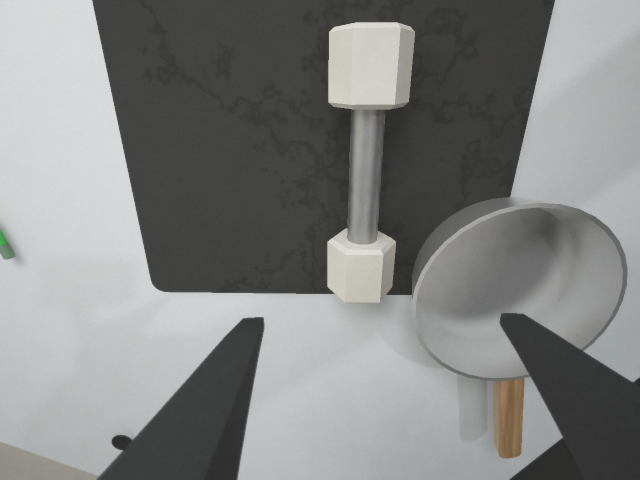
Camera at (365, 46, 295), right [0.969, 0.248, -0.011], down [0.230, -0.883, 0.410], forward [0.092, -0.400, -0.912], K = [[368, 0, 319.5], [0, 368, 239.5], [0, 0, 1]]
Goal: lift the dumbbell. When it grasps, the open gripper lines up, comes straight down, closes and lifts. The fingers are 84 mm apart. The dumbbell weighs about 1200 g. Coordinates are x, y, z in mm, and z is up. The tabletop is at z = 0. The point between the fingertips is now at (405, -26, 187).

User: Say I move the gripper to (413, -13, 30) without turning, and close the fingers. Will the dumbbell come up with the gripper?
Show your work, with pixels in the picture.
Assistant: Open fingertips: (310, 179) and (424, 176)
Their height above the table: 30 mm
Way in: clear.
The fingers overlap it by 6 mm from their tips.
They meet a corner or a slope.
That's too steep for friction to hold.
Answer: No

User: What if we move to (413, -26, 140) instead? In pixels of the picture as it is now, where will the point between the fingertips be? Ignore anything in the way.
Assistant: (384, 263)

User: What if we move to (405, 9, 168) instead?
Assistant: (403, 213)

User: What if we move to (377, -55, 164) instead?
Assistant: (292, 328)

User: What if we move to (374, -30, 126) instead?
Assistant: (302, 240)
